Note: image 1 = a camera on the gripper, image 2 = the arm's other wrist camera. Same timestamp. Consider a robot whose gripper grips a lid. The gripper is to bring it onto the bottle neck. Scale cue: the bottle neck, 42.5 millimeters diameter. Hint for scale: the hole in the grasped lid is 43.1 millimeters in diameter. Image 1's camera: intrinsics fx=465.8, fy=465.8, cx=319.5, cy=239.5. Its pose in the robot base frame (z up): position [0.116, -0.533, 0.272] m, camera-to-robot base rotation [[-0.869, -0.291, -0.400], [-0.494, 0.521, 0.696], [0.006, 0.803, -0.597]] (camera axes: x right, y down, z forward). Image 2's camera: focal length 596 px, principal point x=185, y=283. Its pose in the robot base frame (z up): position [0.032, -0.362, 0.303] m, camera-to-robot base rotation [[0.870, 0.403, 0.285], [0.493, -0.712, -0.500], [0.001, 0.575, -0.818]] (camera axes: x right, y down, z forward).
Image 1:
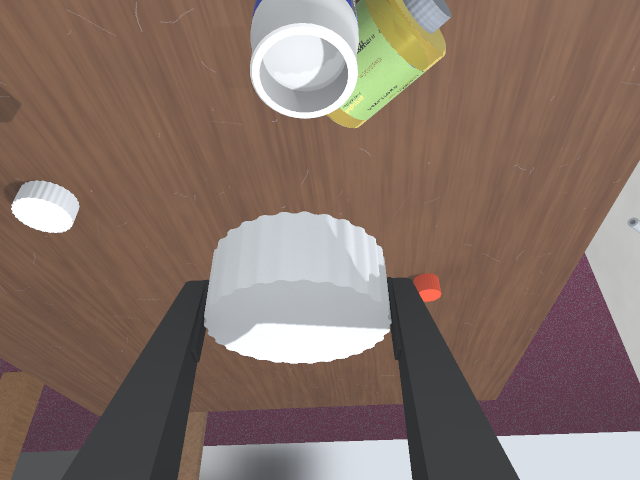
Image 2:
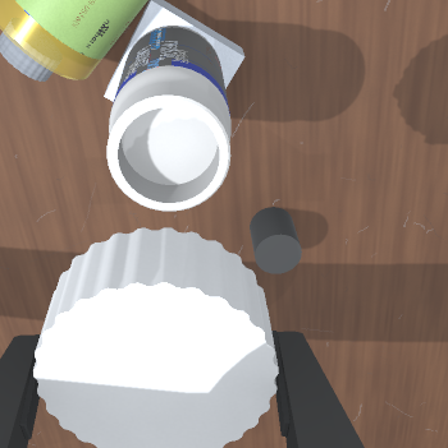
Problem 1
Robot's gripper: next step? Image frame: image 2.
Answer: It's lined up and straight, so slide it straight on.
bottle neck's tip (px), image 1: x=303, y=76
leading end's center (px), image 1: x=299, y=265
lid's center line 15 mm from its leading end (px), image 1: x=298, y=314
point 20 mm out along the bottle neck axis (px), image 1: x=303, y=108
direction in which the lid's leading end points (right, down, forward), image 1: [-0.01, -0.80, 0.59]
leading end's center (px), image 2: x=159, y=320
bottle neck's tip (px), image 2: x=168, y=157
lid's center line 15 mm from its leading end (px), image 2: x=157, y=367
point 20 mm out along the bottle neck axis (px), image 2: x=167, y=183
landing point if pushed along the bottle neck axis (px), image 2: x=168, y=157
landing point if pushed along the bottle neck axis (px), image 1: x=303, y=76

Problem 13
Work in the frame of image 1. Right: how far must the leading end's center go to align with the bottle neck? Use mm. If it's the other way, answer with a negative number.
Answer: 0.0
